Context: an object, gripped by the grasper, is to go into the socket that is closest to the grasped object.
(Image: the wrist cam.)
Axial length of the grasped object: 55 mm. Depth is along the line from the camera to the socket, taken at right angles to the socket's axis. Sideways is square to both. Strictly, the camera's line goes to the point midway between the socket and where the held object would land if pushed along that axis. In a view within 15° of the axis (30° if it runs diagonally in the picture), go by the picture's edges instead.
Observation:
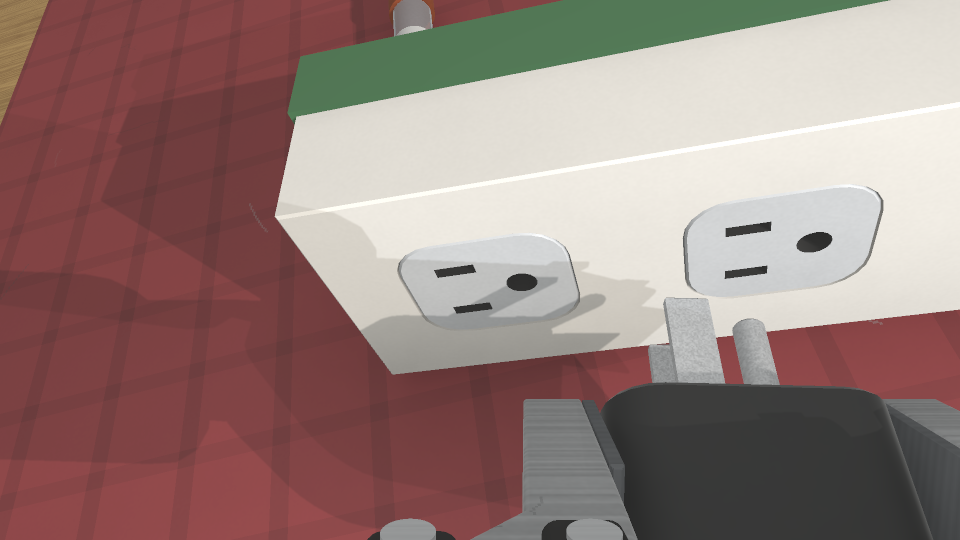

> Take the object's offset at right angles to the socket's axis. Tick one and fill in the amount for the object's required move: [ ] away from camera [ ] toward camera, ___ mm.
Away from camera, 9.2 mm
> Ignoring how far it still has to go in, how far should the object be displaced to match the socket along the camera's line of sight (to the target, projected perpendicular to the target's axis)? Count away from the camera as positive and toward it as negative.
+9.2 mm
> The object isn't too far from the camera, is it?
No, it isn't.
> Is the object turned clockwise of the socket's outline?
Yes.
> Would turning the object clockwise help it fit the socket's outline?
No.
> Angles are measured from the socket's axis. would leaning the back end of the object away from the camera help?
yes
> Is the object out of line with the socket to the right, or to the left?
left
